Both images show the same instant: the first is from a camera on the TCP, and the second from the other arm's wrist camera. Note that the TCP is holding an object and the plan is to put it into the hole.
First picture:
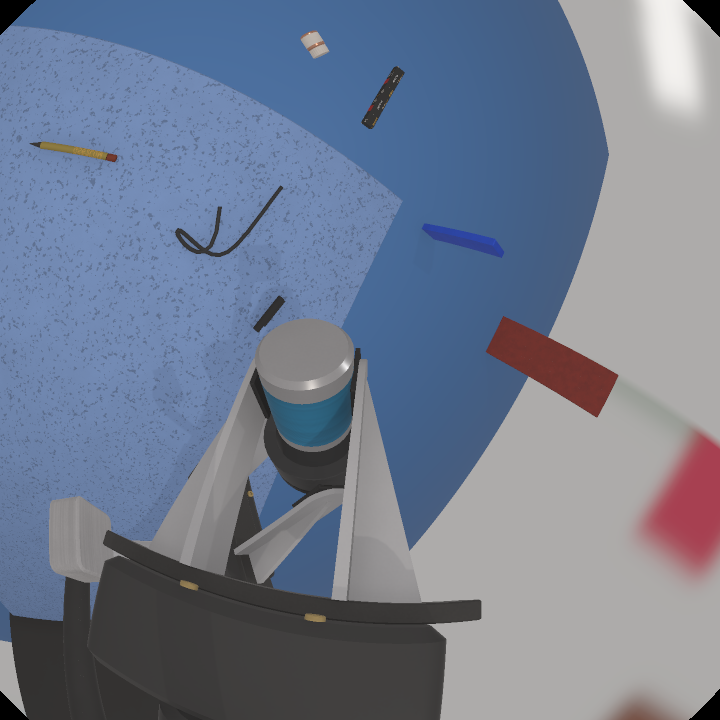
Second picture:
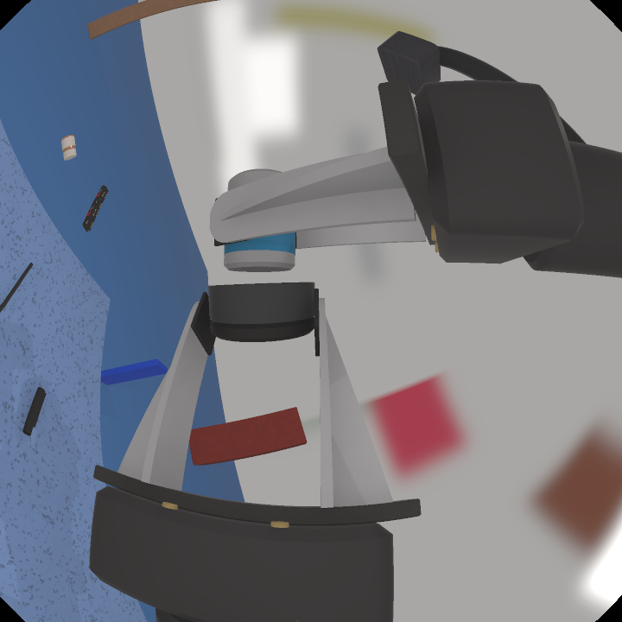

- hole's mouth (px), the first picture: (316,429)
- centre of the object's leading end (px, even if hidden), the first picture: (314,420)
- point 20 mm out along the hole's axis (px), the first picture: (309,405)
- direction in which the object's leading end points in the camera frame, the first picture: [-0.03, 0.68, 0.73]
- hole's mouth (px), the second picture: (261,283)
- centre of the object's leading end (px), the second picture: (259,269)
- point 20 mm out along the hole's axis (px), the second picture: (260,243)
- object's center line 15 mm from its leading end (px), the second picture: (260,240)
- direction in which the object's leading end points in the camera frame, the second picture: [0.00, 1.00, 0.08]
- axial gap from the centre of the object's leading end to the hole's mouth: 7 mm
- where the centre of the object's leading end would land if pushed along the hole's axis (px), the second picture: (259,283)
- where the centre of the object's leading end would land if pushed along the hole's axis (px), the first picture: (316,427)
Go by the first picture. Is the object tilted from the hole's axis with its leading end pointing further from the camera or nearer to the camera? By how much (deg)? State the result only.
further, 1.1°
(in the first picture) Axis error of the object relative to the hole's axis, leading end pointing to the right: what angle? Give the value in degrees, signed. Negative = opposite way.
-2.4
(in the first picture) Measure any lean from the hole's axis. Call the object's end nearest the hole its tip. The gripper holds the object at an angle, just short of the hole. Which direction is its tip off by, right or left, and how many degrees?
Left, 2.4 degrees
